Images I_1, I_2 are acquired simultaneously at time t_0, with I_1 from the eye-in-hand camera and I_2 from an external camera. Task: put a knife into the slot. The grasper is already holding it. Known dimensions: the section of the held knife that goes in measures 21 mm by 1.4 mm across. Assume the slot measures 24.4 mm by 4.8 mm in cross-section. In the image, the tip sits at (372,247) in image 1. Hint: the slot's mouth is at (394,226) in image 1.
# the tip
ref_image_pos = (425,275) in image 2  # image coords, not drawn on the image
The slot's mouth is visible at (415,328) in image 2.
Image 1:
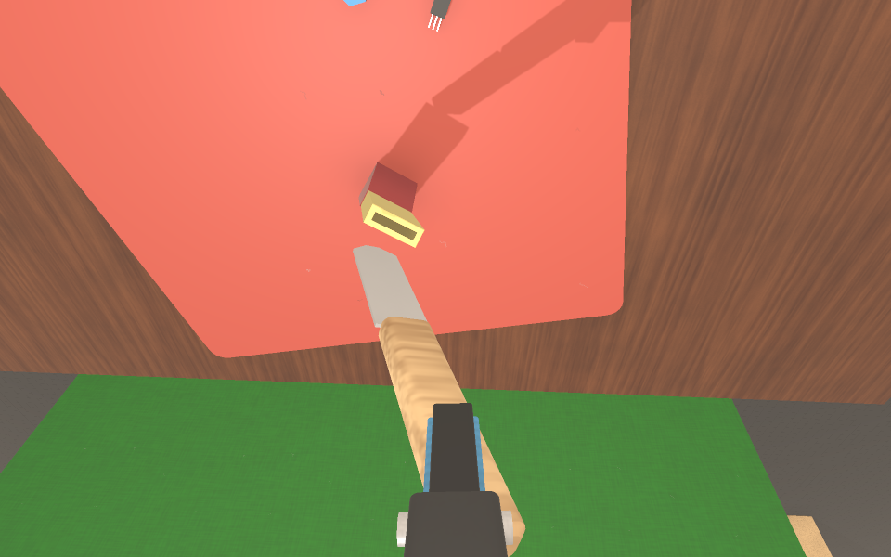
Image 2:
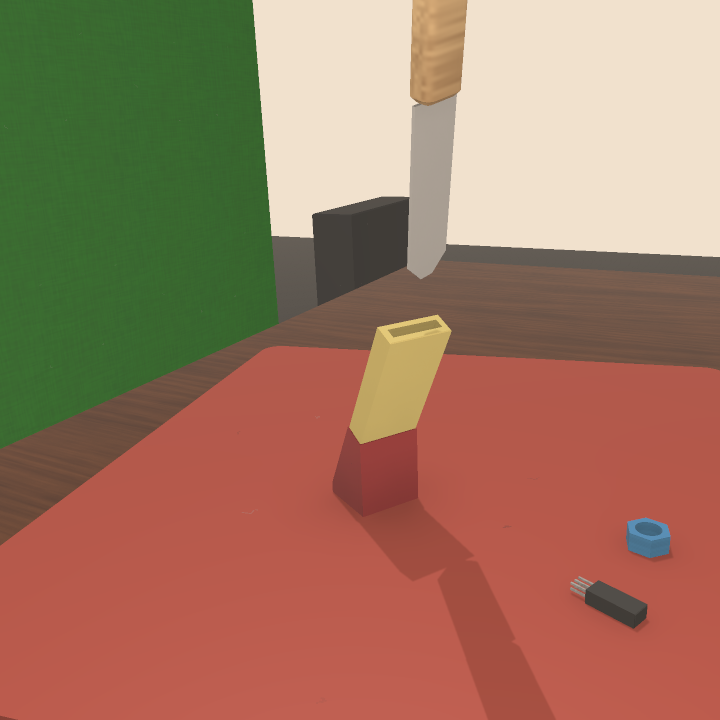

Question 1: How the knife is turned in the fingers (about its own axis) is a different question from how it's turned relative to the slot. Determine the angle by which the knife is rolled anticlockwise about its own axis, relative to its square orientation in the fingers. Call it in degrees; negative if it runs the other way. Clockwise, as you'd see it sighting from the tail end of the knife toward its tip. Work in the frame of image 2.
-17

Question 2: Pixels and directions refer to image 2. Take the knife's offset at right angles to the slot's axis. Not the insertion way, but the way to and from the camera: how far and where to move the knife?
13.9 mm closer to the camera

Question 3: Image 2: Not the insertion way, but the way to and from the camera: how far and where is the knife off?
13.9 mm too far from the camera

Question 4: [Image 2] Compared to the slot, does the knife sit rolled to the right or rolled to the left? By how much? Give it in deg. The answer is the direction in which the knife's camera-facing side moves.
13° right

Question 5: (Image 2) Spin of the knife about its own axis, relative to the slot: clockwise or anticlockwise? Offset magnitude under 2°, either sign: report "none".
anticlockwise
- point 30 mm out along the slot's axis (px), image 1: (400,238)
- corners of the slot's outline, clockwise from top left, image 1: (375,211), (417,232), (412,240), (371,219)
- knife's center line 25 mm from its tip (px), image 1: (380,269)
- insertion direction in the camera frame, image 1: [-0.20, -0.29, 0.94]
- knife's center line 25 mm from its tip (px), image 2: (428,222)
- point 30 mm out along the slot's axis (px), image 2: (434,269)
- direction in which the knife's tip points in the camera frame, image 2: [0.01, 0.75, 0.66]
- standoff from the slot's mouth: 16.8 mm
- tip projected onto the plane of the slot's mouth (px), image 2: (415,307)
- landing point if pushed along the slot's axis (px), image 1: (370,239)
